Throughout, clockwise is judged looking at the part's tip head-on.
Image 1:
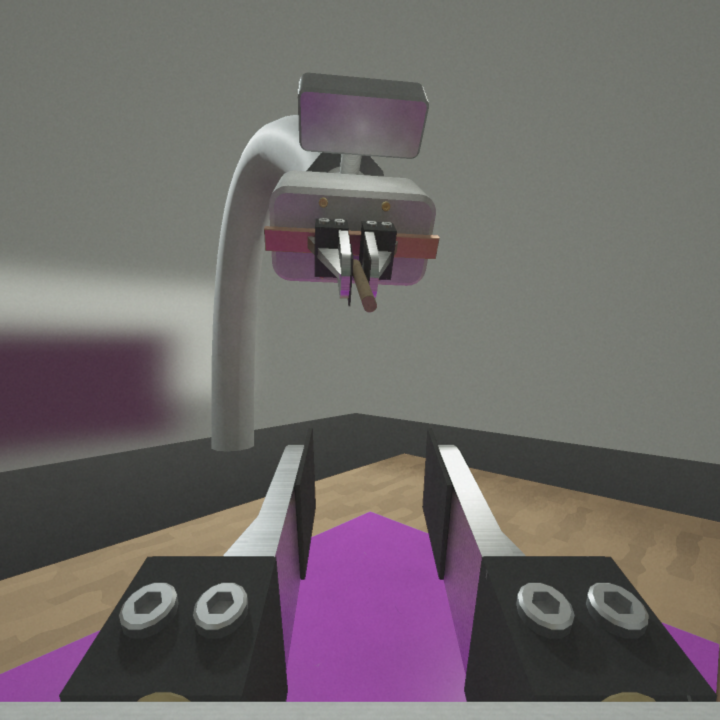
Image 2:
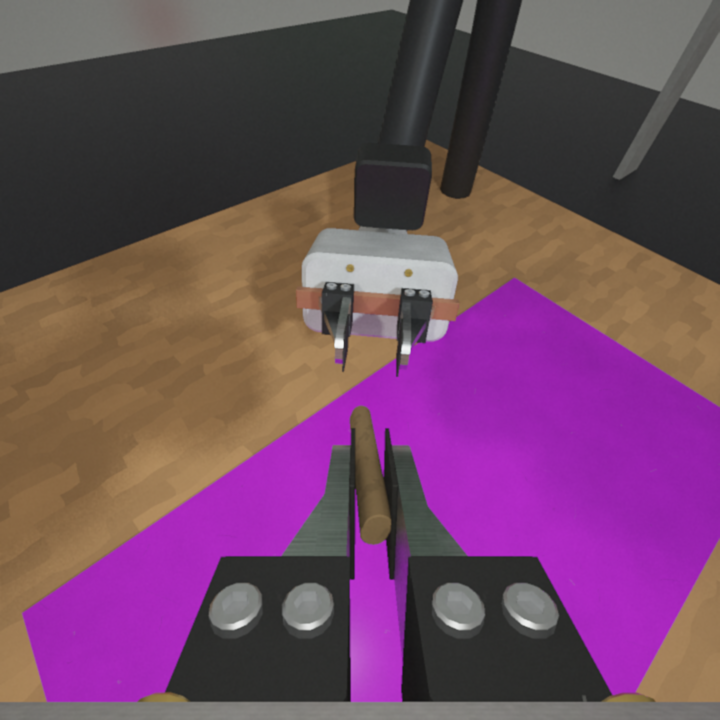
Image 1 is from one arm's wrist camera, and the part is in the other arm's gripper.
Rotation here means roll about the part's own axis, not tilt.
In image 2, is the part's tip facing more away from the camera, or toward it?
away

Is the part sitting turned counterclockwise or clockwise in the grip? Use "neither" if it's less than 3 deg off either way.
counterclockwise
